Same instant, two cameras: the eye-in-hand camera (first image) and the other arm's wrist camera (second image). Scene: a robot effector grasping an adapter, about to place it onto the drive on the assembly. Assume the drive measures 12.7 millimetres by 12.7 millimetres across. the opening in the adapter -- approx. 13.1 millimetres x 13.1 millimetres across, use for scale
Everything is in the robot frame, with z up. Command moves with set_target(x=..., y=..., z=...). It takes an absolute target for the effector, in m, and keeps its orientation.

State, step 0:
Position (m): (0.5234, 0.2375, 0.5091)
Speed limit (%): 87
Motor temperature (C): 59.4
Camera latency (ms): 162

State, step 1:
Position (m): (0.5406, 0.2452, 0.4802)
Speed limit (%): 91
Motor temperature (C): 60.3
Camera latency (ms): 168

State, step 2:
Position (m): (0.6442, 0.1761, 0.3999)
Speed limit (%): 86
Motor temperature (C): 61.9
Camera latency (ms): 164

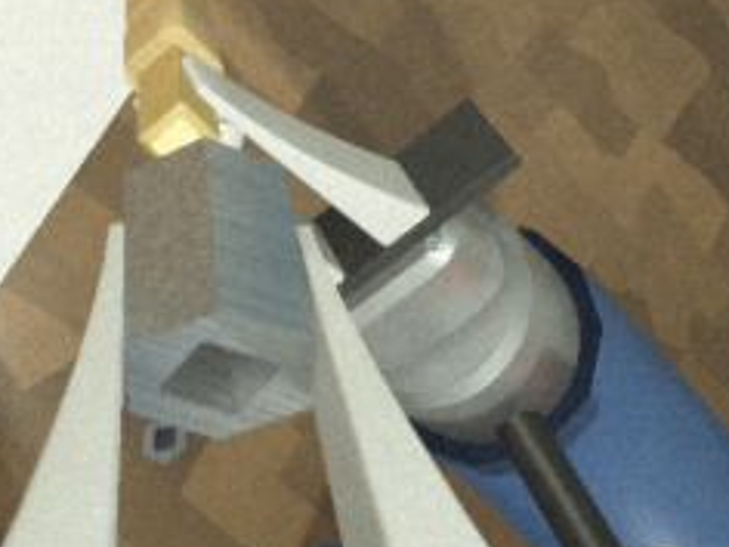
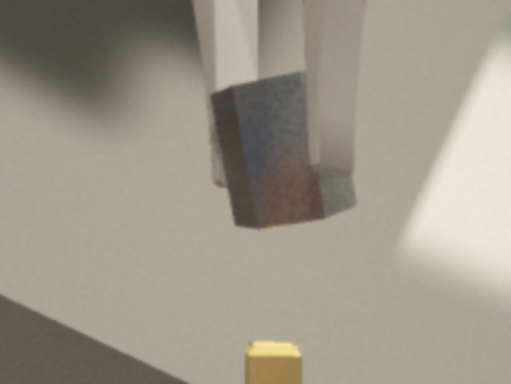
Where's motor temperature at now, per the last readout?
61.9 C
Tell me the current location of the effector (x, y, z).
(0.6442, 0.1761, 0.3999)
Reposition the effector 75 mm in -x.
set_target(x=0.5692, y=0.1761, z=0.3999)
